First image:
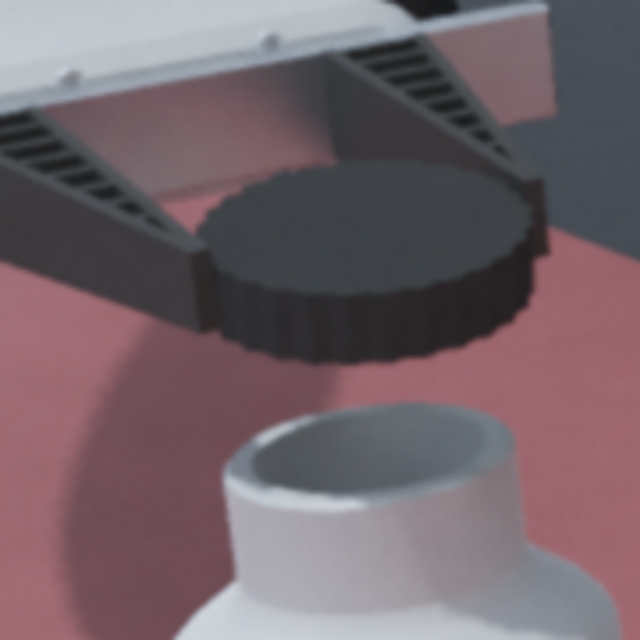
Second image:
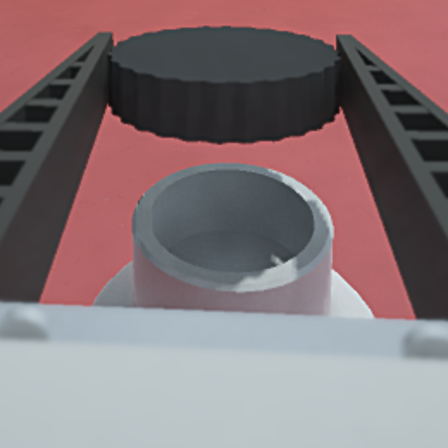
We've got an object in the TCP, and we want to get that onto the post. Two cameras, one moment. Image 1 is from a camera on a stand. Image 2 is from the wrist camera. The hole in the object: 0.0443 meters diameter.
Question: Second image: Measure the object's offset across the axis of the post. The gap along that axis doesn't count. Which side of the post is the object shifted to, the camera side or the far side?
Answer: The far side, 3 mm.

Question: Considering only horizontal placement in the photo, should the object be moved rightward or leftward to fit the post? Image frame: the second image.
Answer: It should be moved rightward.

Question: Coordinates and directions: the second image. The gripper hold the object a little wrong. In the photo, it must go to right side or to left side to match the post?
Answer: Right side

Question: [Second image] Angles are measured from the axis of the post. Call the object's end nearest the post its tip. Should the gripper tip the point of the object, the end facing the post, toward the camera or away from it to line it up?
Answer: Away from it
